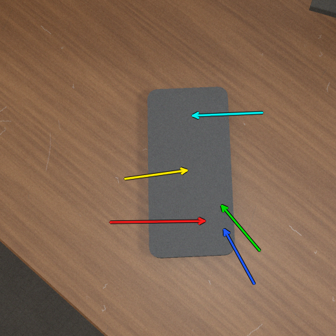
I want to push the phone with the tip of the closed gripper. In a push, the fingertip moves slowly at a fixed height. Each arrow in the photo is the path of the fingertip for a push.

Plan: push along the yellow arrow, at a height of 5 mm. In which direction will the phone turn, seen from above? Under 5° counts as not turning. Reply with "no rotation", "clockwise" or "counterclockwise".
no rotation
